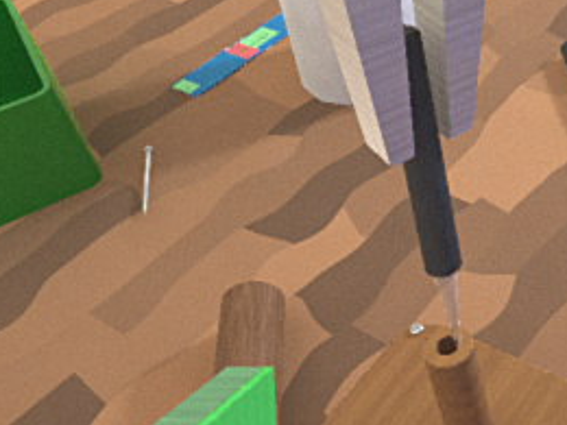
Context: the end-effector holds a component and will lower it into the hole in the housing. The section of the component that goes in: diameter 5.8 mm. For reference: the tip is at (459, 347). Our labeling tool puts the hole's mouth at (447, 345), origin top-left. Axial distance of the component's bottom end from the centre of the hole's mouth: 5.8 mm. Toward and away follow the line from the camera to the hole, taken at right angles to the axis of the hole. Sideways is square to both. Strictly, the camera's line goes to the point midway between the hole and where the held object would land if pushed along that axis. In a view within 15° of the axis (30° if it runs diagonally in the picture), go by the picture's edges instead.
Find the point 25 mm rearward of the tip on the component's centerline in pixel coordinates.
(444, 269)
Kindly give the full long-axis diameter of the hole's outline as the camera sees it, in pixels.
24
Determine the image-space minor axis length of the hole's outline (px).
19
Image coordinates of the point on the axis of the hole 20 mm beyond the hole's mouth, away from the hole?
(434, 297)
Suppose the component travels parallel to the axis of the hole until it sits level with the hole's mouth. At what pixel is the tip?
(462, 360)
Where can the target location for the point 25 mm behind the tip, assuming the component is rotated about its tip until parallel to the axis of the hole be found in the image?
(442, 284)
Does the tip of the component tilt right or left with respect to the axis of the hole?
Left
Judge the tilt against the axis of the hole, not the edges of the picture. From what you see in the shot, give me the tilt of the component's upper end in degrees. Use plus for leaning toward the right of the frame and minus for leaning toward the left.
3.1°
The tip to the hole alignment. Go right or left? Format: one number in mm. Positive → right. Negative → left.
-3
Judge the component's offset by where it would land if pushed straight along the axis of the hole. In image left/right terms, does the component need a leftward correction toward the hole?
Yes
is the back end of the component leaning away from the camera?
yes
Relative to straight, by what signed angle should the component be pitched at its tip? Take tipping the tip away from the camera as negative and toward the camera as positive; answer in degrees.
-11.7°
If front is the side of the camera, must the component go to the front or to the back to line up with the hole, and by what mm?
To the back, 6 mm.
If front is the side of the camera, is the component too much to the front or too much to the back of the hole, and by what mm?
Too much to the front, 6 mm.
